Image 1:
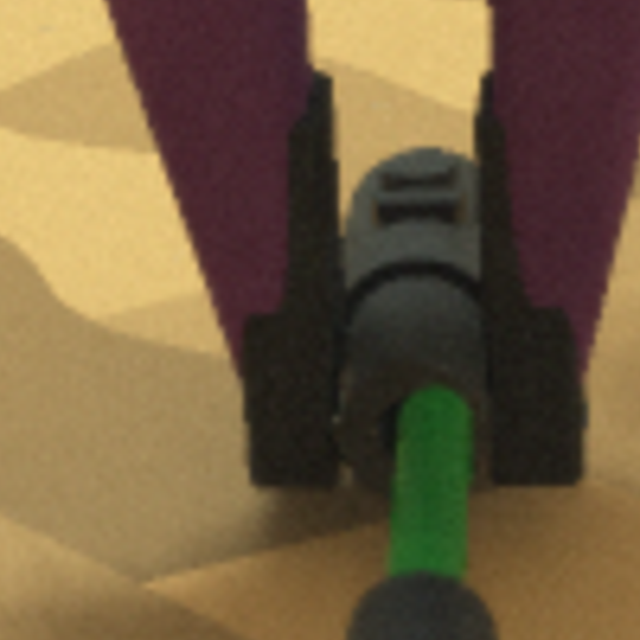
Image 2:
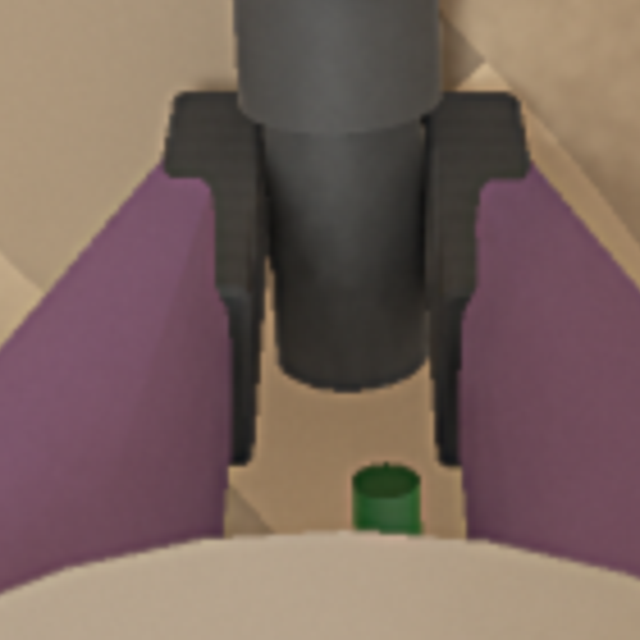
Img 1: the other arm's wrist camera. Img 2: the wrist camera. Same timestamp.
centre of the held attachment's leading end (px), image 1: (412, 432)
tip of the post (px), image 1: (435, 421)
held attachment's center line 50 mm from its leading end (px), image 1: (426, 245)
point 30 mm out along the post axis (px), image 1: (443, 299)
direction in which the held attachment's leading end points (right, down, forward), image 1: [-0.07, 0.24, -0.97]
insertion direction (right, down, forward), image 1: [-0.07, 0.24, -0.97]
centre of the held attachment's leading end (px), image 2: (352, 357)
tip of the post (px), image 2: (385, 480)
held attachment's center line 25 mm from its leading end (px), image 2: (338, 52)
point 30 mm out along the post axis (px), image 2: (370, 115)
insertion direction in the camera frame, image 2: [0.05, 0.95, 0.31]
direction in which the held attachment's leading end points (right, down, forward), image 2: [0.05, 0.95, 0.31]
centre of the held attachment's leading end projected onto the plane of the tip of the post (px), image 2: (357, 455)
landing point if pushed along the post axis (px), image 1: (409, 471)

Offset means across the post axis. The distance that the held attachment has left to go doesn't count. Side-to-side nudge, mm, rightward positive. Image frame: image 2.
2 mm

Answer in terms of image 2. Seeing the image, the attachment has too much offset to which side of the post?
The left

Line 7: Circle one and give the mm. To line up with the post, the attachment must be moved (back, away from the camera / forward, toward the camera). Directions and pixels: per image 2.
Forward, toward the camera, 4 mm

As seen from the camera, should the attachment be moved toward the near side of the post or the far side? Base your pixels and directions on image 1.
near

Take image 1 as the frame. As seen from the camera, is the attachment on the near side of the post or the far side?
far

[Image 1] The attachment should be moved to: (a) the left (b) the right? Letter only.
b
